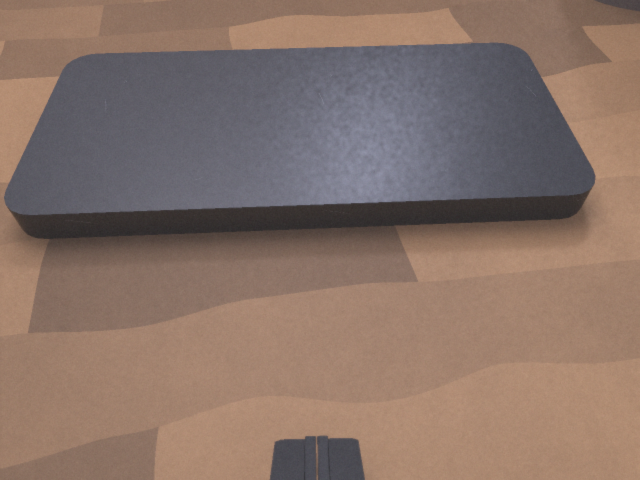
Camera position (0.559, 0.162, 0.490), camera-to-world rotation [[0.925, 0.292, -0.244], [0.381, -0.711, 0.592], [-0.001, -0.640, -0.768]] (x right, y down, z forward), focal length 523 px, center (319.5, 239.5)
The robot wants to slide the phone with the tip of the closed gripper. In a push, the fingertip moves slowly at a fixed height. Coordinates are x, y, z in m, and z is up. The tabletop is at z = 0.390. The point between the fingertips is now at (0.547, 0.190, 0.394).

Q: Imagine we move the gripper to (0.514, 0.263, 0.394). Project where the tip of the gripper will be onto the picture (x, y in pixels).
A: (308, 154)

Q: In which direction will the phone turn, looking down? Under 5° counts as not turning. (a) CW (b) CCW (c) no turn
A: c

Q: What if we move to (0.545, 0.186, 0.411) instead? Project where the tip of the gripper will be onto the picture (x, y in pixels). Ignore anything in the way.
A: (292, 436)

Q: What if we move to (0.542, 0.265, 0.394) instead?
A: (410, 176)

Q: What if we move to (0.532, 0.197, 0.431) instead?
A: (233, 275)
